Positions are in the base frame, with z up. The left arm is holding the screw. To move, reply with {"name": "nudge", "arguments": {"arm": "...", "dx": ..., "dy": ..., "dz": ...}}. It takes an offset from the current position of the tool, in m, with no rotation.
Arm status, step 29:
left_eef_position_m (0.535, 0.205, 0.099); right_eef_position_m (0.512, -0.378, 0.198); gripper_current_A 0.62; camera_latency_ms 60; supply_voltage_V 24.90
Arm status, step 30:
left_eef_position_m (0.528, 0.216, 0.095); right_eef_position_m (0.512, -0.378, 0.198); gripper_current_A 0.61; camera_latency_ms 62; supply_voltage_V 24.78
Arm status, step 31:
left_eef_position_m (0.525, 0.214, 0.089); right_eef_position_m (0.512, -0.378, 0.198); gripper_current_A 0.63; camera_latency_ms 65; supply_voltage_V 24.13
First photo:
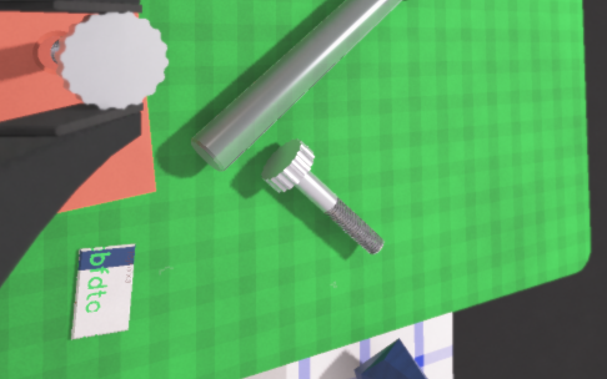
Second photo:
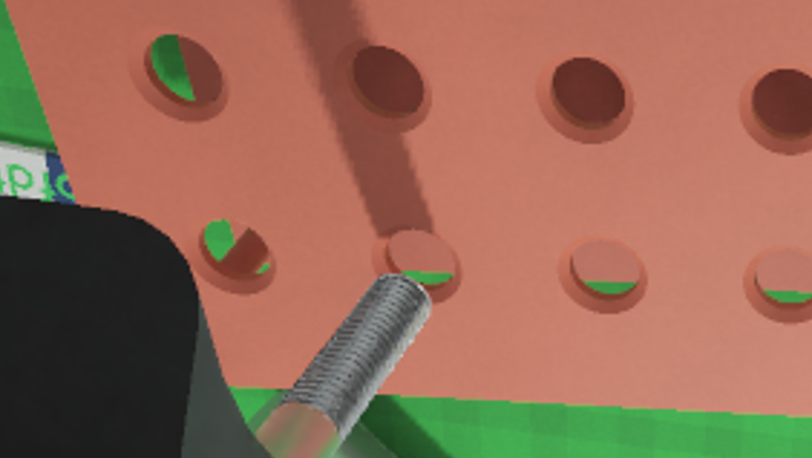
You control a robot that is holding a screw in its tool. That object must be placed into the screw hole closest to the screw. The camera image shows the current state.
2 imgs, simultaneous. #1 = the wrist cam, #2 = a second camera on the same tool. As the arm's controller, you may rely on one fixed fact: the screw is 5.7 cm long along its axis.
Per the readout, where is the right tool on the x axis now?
0.512
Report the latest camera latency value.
65 ms
